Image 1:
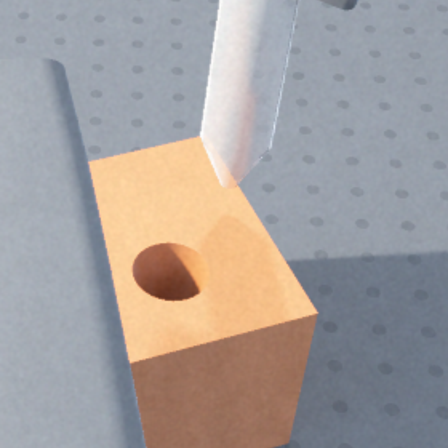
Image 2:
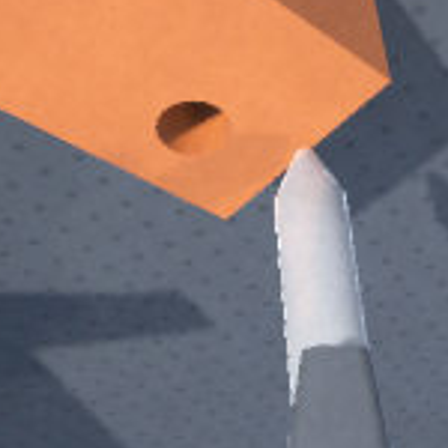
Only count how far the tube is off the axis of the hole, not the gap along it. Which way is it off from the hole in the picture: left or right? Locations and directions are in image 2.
Right
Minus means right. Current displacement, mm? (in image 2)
-16.1 mm
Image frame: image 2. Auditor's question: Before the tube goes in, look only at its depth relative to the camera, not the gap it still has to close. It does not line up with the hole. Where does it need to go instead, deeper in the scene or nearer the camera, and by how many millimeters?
Nearer the camera, 1.4 mm
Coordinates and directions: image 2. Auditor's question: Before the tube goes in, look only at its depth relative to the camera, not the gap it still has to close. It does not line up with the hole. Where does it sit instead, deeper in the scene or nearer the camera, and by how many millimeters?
Deeper in the scene, 1.4 mm
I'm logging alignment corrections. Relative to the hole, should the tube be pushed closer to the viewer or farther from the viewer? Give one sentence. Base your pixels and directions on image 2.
It should be pushed closer to the viewer.
